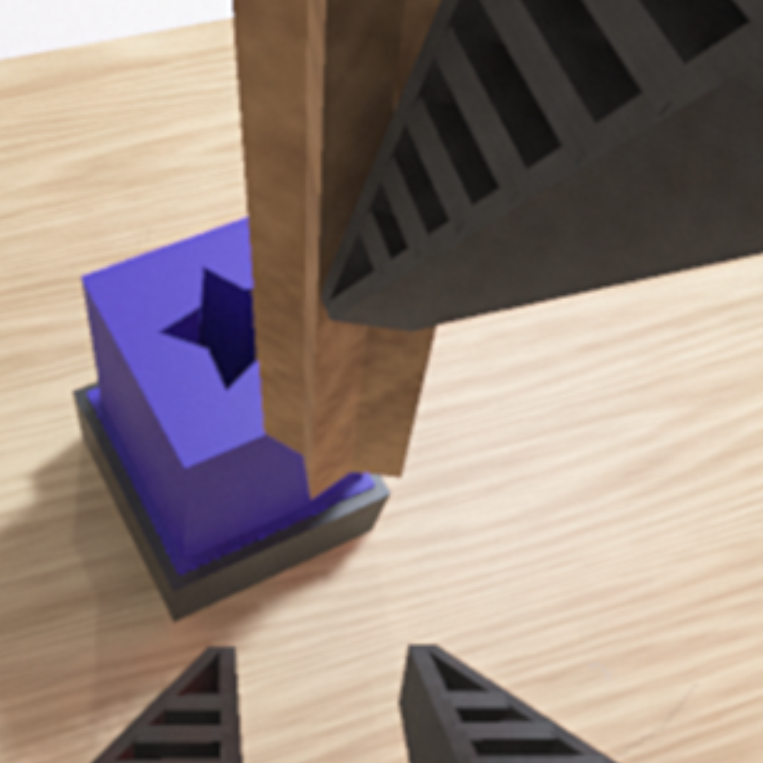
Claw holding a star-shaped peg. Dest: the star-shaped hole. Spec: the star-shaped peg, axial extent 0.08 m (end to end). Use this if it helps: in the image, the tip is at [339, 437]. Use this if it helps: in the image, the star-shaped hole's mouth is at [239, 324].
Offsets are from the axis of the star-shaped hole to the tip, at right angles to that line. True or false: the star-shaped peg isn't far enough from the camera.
True
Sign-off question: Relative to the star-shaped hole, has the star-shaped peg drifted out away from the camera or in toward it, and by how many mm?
In toward the camera, 22.8 mm
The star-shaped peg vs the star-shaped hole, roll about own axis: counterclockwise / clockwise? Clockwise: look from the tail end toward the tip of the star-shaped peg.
clockwise
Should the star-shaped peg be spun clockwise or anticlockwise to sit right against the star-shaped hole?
anticlockwise
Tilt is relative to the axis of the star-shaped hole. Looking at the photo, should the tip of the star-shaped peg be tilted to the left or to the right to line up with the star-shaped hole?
To the left.
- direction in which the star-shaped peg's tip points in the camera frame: [0.10, 0.43, 0.90]
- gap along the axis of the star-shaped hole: 8.5 mm
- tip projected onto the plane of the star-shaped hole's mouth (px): [329, 466]
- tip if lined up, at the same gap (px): [242, 288]
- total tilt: 7°
